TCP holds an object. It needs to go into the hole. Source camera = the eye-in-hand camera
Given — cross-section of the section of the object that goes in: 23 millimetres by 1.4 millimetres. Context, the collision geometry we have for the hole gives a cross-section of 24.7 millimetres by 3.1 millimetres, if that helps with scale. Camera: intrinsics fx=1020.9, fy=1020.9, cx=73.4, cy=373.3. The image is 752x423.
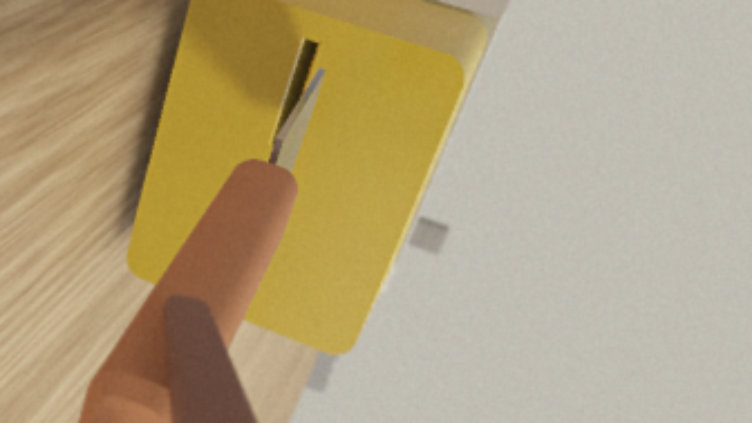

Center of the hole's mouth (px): [293, 95]
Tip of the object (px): [310, 111]
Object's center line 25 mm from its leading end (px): [291, 145]
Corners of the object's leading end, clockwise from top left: [319, 81], [322, 81], [302, 140], [299, 139]
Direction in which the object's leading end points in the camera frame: [0.34, -0.48, 0.80]
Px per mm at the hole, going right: 4.4
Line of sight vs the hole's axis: 18.5°
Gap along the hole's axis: 6.7 mm
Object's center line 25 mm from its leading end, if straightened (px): [281, 141]
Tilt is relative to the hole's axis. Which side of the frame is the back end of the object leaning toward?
Right
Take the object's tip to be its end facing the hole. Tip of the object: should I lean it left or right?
Right.
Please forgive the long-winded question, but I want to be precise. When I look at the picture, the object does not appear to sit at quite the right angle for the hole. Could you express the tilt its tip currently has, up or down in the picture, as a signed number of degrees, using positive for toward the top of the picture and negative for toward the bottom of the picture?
+1.8°
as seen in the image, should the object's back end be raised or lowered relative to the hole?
it should be raised.
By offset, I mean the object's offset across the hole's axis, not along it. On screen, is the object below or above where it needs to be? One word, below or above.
below
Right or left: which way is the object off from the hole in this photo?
It's off to the right.
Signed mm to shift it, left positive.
5.6 mm
